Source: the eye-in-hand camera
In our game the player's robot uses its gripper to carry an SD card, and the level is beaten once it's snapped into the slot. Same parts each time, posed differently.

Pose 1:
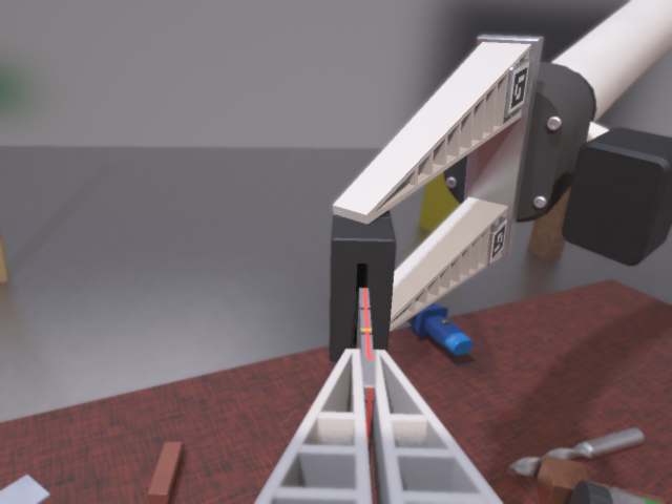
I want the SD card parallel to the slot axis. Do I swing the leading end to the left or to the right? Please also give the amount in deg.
0°

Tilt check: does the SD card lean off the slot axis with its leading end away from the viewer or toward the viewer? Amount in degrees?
0°

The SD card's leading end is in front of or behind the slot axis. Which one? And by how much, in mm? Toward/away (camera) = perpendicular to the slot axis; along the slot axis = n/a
0.0 mm

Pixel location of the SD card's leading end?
[361, 331]

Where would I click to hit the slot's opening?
[360, 305]

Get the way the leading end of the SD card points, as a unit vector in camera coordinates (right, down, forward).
[0.02, -0.44, 0.90]

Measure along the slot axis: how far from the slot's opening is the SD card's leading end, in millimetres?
11.1 mm

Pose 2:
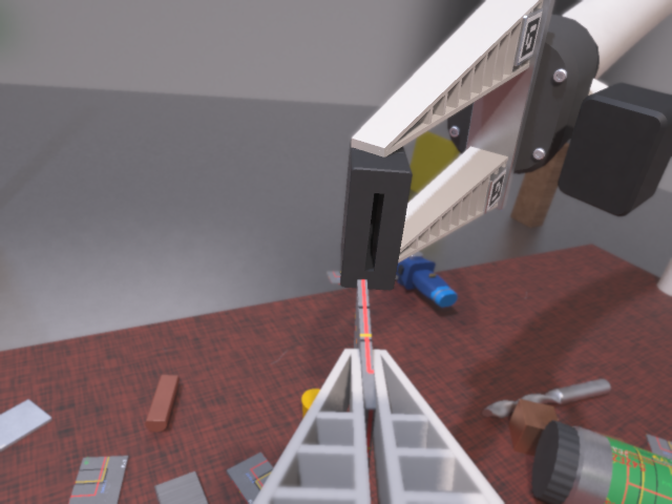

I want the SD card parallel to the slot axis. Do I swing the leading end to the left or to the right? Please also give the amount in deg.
0°

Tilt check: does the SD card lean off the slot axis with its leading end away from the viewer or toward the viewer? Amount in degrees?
7° toward

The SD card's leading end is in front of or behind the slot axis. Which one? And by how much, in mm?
6.4 mm behind

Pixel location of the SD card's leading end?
[359, 317]

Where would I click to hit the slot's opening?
[374, 234]

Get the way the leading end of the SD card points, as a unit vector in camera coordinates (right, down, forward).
[0.00, -0.62, 0.78]

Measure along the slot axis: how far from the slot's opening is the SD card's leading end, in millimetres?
27.8 mm

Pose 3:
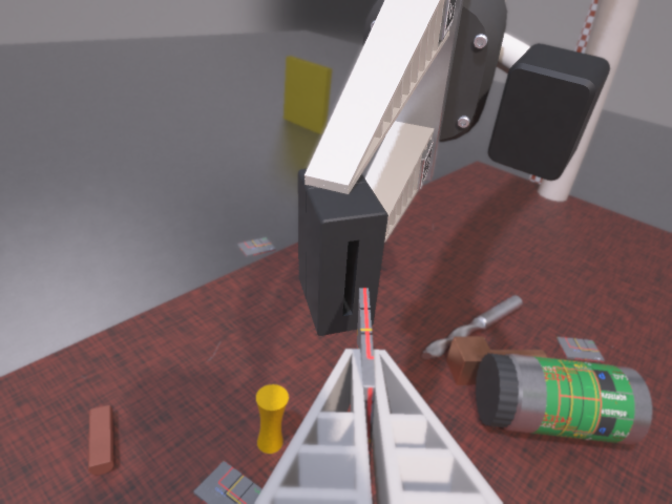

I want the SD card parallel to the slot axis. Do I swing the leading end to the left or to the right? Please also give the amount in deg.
12° left

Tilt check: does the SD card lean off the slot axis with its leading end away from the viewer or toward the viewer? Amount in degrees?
18° away

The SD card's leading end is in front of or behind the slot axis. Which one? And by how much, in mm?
6.0 mm behind

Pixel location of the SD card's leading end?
[361, 331]

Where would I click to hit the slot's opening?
[350, 280]

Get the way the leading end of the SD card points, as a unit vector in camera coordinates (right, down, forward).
[0.02, -0.44, 0.90]

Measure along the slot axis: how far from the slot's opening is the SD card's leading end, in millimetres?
11.0 mm
